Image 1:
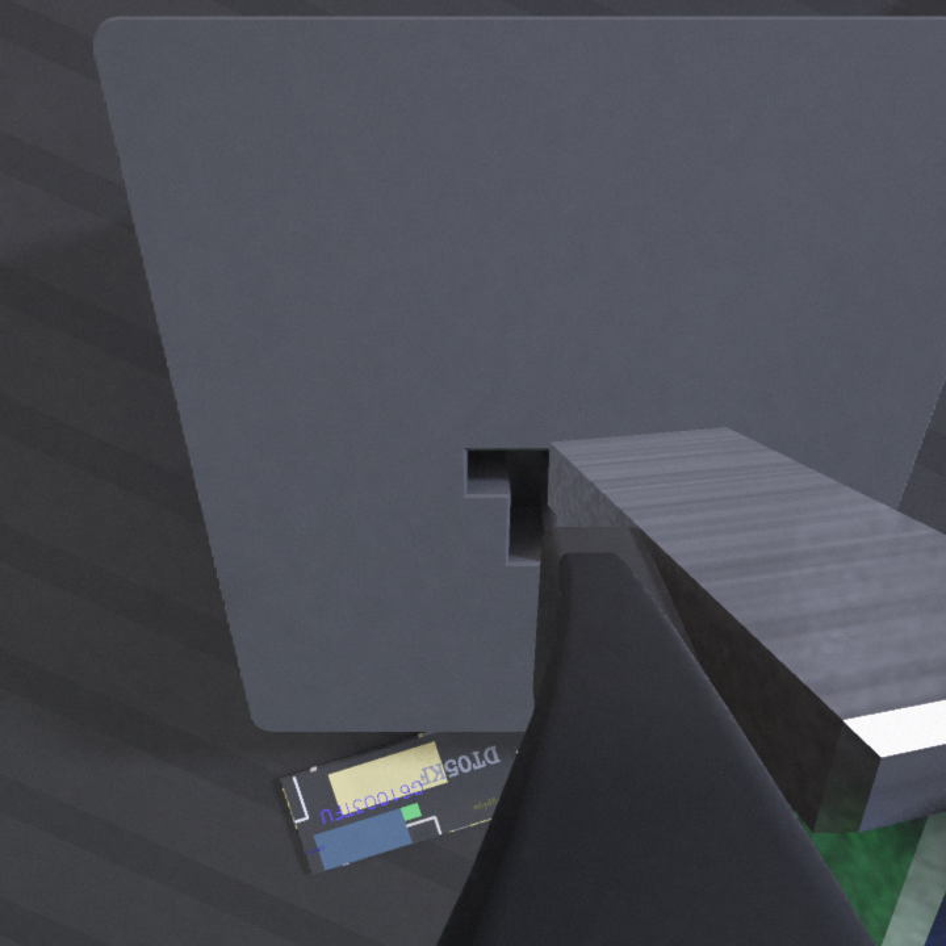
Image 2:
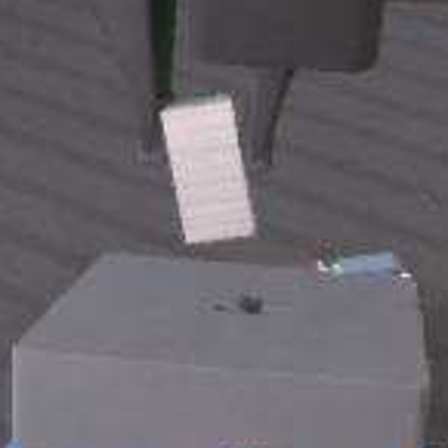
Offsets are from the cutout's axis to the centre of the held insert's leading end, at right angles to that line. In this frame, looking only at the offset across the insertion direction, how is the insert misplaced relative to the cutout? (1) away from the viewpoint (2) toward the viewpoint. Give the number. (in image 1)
2
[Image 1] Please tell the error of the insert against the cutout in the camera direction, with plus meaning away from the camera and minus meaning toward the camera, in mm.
-10.3 mm
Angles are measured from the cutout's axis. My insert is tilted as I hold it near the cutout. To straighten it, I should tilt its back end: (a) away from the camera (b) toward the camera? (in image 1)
a
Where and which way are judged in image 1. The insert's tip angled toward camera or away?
away
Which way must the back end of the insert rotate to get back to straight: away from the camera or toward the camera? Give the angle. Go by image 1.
Away from the camera, 2.0°
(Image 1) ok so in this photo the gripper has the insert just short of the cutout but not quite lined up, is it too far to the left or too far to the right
too far to the right
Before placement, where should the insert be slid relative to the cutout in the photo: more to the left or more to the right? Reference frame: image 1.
It should be slid more to the left.
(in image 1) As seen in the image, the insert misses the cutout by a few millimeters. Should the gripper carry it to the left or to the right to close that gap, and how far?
To the left, 10.7 mm
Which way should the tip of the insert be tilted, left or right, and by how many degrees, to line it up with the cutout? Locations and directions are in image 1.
Right, 13.7 degrees
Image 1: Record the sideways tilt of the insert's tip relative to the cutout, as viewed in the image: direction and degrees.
Left, 13.7°
